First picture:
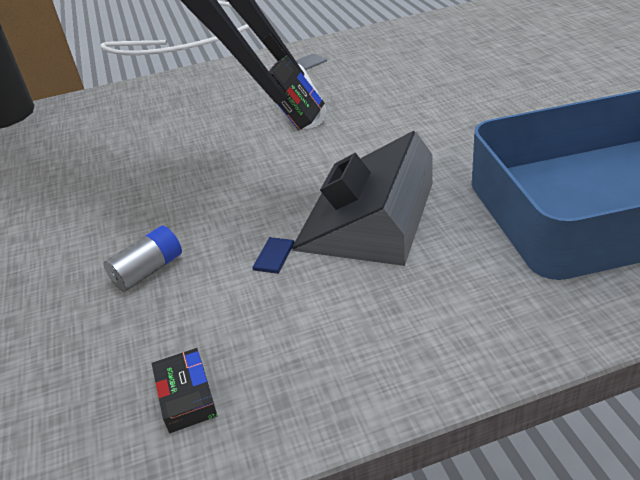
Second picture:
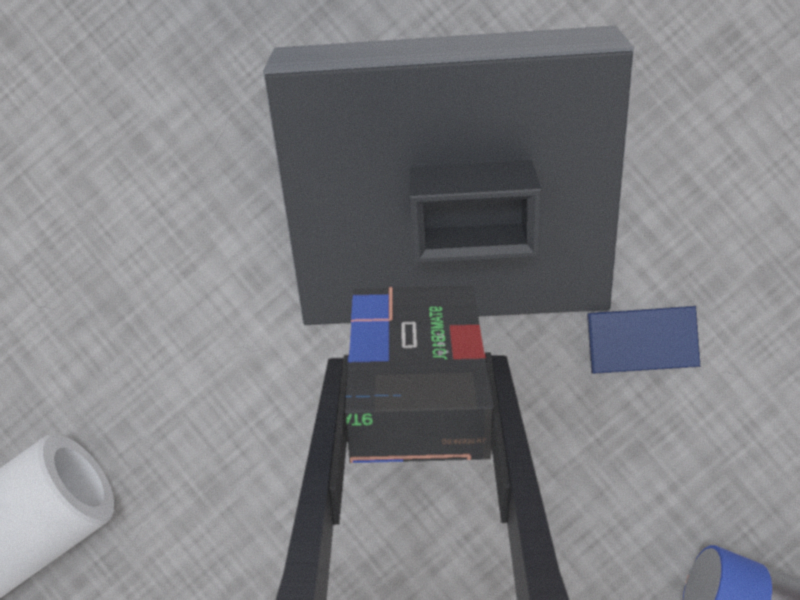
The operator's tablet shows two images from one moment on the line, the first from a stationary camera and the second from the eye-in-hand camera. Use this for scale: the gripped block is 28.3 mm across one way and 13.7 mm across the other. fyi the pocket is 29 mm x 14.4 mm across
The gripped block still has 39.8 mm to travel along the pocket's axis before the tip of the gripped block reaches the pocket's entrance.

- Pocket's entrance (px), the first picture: [337, 170]
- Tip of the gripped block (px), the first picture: [312, 116]
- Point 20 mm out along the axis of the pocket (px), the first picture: [321, 150]
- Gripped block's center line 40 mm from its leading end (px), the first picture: [277, 73]
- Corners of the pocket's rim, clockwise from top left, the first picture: [336, 164], [350, 156], [339, 177], [324, 185]
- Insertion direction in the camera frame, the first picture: [0.60, 0.71, 0.36]
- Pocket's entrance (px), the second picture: [476, 227]
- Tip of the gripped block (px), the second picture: [413, 310]
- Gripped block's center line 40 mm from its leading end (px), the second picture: [419, 421]
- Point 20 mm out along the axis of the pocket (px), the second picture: [481, 263]
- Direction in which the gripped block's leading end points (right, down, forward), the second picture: [-0.01, -0.54, 0.84]
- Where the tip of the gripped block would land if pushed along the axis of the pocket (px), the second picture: [412, 232]
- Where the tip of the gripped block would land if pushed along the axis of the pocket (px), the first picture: [344, 158]
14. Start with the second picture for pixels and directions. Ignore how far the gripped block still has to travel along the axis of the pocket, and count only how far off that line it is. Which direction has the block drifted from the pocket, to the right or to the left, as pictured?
It has drifted to the left.
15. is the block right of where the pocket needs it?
no
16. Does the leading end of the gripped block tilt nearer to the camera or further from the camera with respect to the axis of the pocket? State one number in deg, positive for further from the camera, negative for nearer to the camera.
0
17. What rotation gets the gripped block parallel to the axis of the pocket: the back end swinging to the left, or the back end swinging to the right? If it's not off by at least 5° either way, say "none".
none
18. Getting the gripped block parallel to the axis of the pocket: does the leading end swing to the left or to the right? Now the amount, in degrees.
Right, 1°
